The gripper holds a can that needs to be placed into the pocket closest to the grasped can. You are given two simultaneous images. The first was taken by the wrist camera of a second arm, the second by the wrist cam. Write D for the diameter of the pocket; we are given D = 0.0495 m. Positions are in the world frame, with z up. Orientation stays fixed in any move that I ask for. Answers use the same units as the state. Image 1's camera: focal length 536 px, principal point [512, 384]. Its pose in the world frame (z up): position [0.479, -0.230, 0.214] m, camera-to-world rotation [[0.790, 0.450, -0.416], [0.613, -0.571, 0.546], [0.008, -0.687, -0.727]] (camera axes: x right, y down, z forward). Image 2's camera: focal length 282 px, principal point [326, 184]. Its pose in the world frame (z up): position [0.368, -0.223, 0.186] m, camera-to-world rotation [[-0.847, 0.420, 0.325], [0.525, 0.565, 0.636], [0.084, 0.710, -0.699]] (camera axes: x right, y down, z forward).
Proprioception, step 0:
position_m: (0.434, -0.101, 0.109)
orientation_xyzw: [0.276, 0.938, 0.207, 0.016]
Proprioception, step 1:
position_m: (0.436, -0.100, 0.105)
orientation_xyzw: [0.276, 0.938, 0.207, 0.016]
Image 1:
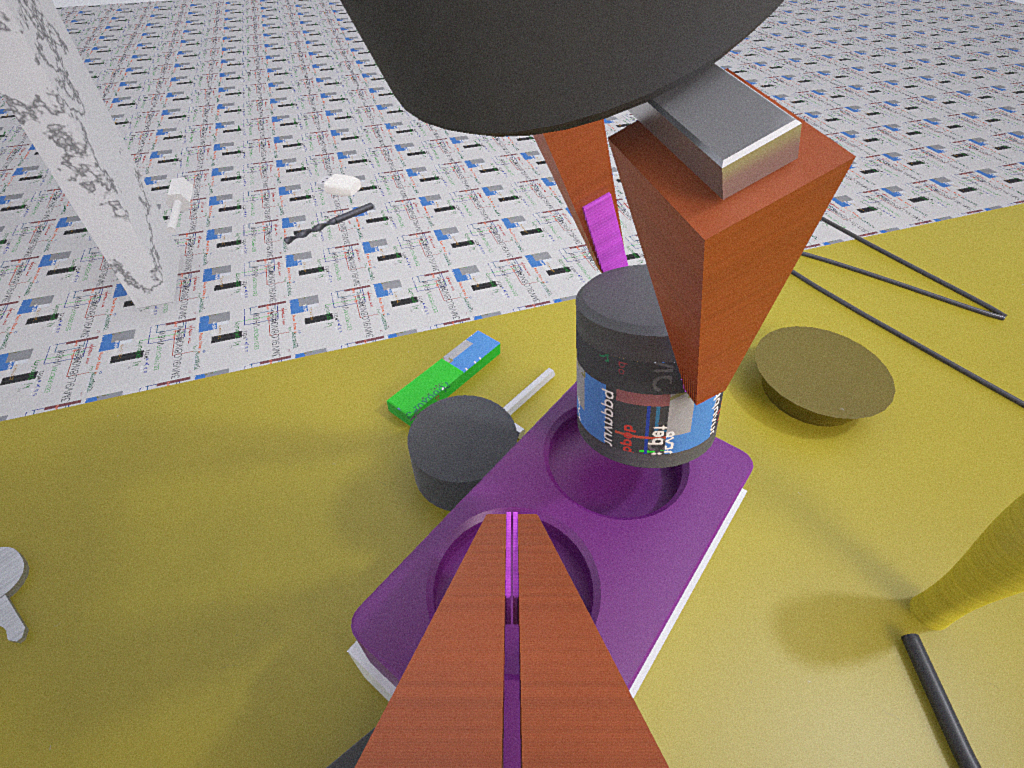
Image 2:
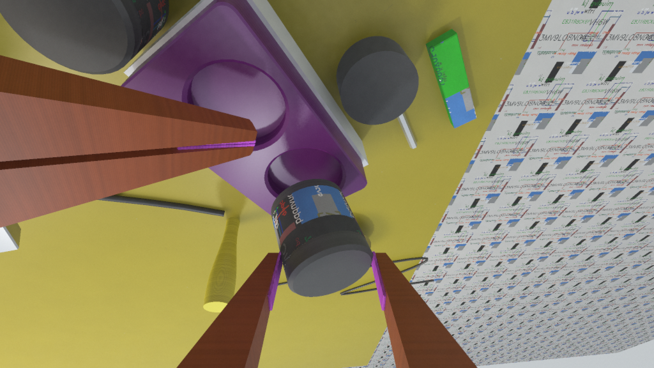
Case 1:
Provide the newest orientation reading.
[0.276, 0.938, 0.207, 0.016]
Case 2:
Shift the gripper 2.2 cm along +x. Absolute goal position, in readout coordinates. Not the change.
(0.458, -0.100, 0.105)
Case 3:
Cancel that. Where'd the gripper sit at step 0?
(0.434, -0.101, 0.109)
